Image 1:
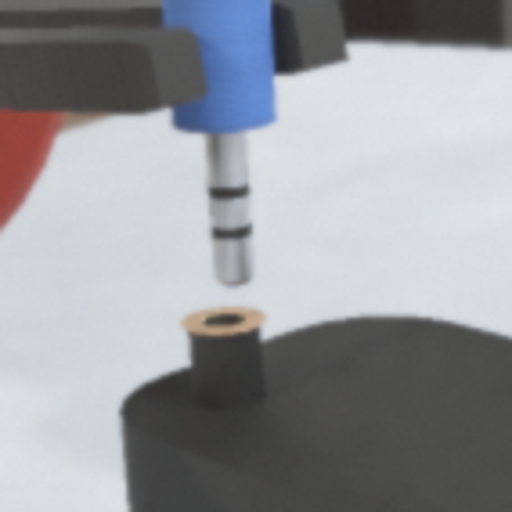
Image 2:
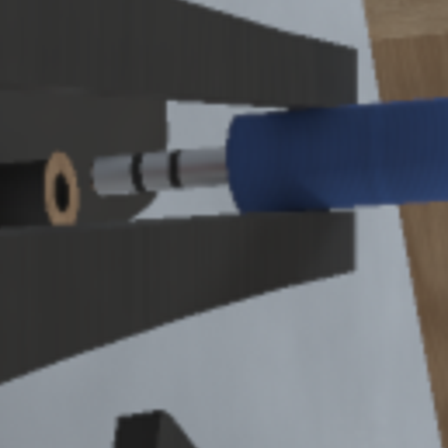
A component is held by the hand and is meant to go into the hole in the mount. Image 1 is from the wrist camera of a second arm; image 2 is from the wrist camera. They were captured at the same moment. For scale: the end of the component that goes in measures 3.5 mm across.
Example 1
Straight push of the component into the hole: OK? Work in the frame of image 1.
Not yet. Move the component 1 mm to the left. Then slide it straight in.
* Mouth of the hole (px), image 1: (223, 320)
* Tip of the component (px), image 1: (235, 281)
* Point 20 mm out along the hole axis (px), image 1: (206, 91)
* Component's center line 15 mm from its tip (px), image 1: (223, 110)
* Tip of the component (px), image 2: (94, 176)
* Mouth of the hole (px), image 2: (61, 192)
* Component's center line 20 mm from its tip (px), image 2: (306, 159)
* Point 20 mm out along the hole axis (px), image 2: (270, 176)
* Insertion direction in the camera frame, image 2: [-0.99, 0.06, 0.13]
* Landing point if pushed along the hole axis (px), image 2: (61, 179)
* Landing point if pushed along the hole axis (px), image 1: (237, 318)
